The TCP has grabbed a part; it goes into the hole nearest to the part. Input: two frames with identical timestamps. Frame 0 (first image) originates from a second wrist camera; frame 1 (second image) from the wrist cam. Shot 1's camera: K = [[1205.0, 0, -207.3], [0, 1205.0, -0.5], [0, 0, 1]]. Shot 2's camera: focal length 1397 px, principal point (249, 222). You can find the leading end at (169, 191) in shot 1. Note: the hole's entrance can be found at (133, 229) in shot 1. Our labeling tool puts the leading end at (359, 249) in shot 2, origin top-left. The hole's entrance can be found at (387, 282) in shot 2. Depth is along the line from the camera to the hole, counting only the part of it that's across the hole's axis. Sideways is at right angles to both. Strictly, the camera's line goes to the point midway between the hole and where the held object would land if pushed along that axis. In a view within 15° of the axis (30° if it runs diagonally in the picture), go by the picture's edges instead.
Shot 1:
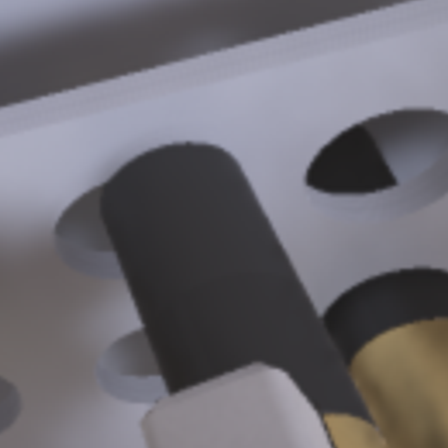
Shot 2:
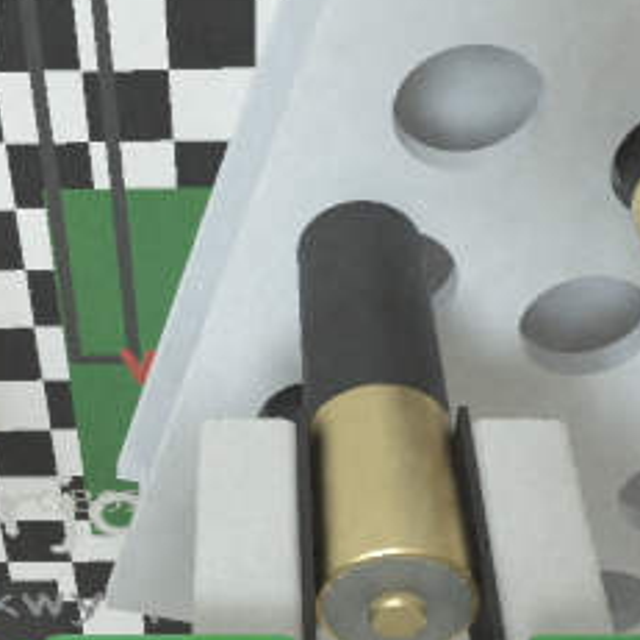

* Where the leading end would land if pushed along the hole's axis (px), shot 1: (168, 187)

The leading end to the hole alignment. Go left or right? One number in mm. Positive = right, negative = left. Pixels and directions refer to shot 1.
-5

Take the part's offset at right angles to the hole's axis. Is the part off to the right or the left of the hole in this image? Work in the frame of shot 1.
The right

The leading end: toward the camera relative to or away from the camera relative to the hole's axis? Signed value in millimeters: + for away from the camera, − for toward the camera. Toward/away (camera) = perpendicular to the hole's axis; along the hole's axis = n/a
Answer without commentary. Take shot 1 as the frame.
-5

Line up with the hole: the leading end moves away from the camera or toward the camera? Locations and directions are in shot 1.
Away
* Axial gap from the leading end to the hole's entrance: 1 mm
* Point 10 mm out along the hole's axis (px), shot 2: (394, 343)

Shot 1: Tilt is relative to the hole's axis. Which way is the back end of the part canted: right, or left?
It's canted right.

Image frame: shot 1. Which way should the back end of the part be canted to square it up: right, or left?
It should be canted left.
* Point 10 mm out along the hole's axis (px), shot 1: (159, 309)
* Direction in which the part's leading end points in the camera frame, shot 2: [0.00, -0.59, 0.80]
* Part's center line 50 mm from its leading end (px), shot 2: (397, 608)

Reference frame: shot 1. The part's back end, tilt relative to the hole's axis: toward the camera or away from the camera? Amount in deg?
Toward, 1°
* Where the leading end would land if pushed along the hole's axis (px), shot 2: (359, 246)
